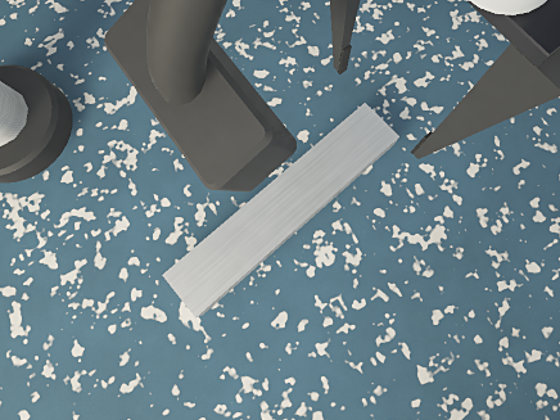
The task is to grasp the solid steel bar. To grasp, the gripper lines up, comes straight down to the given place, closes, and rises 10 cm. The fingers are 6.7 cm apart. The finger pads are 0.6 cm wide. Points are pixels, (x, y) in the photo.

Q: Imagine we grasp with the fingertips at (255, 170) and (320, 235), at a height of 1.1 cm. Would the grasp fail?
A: No.
